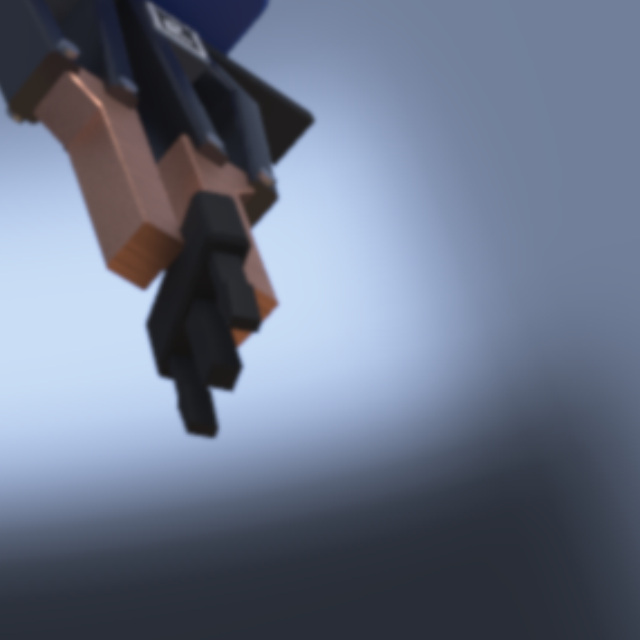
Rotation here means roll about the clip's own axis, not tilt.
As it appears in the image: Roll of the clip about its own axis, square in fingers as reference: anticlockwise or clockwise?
anticlockwise
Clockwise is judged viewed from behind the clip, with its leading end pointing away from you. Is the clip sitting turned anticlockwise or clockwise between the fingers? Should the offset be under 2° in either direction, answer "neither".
clockwise
